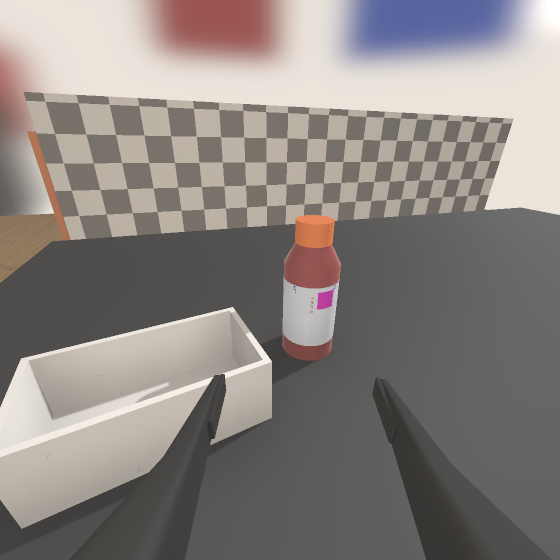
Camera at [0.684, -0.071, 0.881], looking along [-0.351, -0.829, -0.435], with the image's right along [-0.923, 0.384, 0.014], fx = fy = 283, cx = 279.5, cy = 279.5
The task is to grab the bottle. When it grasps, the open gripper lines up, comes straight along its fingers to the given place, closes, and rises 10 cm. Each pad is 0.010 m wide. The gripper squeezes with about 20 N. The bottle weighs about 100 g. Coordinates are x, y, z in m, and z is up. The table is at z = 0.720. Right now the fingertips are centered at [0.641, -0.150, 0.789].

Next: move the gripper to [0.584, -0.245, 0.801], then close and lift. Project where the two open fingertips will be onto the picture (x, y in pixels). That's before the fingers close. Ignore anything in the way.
[271, 260] and [354, 262]

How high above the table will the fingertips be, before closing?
0.081 m

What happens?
It's held firmly, and lifts cleanly.

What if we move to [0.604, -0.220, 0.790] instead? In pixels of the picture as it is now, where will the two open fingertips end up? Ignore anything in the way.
[256, 291] and [349, 293]

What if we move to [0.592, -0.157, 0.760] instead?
[313, 386] and [428, 389]

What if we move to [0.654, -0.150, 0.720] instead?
[209, 487] and [332, 491]

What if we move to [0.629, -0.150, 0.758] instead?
[254, 421] and [384, 424]
